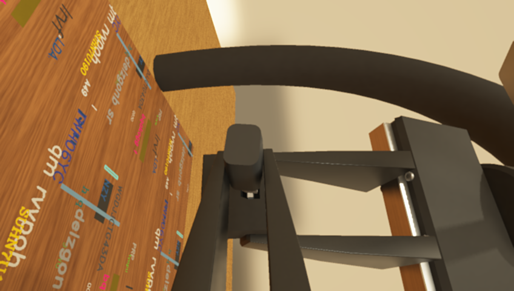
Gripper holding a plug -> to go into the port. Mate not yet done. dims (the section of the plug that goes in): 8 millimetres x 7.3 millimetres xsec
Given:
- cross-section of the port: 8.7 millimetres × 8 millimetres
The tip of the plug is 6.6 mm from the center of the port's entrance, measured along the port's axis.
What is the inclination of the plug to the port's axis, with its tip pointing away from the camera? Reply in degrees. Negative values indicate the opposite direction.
0.0
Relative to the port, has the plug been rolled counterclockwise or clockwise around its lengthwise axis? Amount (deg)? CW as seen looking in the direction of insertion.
clockwise, 6.9°
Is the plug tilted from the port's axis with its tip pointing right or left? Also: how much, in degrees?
0.0°
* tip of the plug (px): [249, 183]
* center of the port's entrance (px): [250, 189]
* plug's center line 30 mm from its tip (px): [243, 149]
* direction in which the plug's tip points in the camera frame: [0.04, 0.46, 0.89]
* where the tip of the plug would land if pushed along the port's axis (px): [249, 189]
